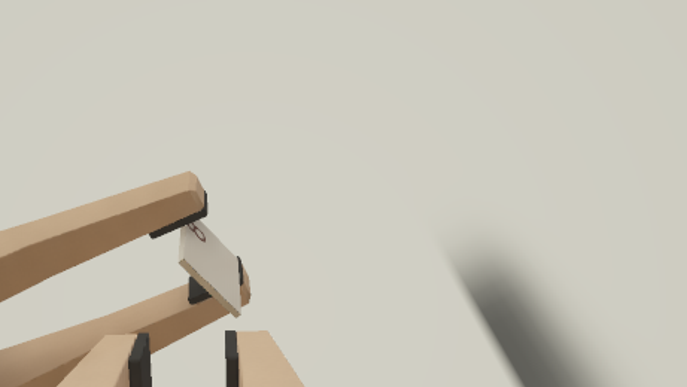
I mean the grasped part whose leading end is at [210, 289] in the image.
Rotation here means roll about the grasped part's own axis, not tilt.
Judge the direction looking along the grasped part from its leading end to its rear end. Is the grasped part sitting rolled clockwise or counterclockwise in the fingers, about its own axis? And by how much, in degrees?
Counterclockwise, 15.7 degrees

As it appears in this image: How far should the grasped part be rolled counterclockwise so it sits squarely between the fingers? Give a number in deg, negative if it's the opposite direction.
-15.7

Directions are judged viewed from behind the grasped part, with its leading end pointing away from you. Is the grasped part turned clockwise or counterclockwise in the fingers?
Clockwise

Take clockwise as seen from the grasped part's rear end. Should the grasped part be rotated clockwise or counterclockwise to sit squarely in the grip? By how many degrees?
Counterclockwise, 15.7 degrees
